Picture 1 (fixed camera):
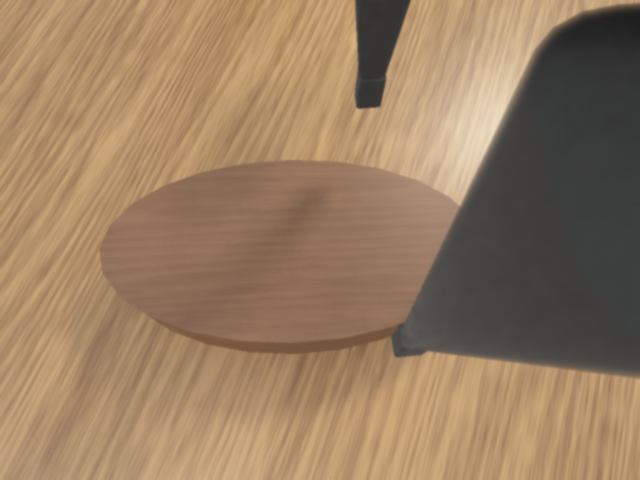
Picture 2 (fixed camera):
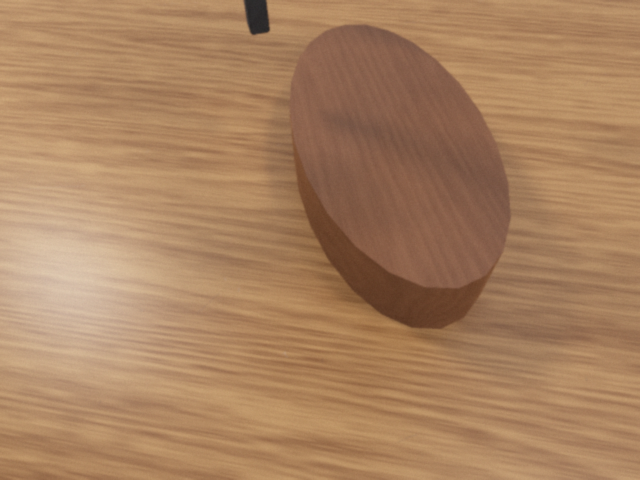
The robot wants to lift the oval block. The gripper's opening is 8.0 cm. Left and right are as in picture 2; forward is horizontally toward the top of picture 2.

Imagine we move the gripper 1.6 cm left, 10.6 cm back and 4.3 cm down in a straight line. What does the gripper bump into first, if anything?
The oval block
